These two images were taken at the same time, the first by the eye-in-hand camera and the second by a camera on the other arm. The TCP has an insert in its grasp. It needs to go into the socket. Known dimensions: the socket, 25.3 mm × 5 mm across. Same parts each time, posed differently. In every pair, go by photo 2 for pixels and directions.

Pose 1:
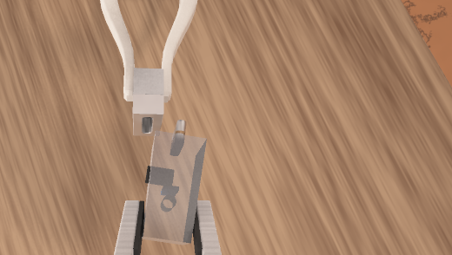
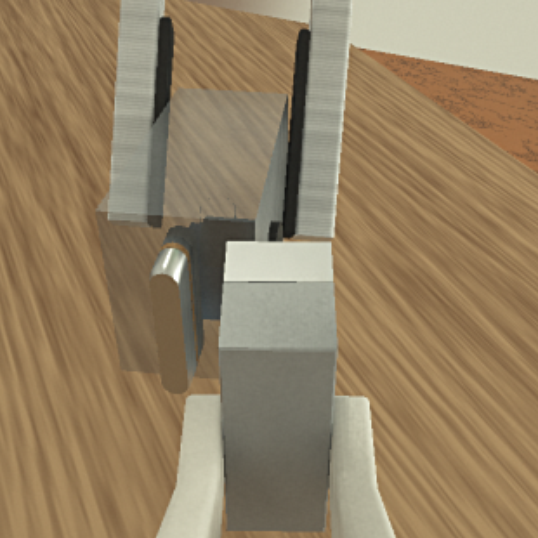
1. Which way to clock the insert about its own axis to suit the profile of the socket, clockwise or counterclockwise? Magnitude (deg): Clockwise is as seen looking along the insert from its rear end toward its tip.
1° counterclockwise
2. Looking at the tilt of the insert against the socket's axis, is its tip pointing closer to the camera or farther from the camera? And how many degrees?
1° farther
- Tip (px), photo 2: [169, 337]
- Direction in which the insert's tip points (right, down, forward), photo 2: [-0.16, 0.69, -0.71]

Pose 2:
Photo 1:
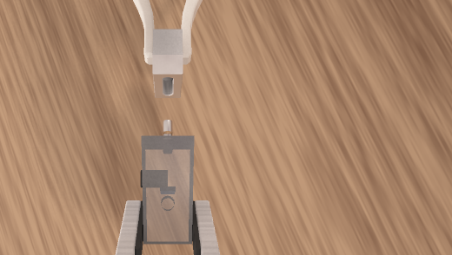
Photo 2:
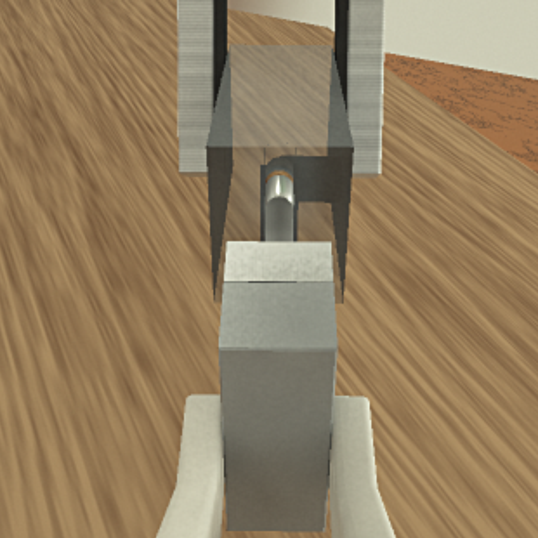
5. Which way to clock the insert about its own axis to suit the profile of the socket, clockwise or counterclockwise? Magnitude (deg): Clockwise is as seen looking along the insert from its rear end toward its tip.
0°
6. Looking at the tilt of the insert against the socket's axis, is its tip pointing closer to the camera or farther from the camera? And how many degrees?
0°
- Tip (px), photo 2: [278, 258]
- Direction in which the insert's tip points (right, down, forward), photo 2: [-0.02, 0.69, -0.72]
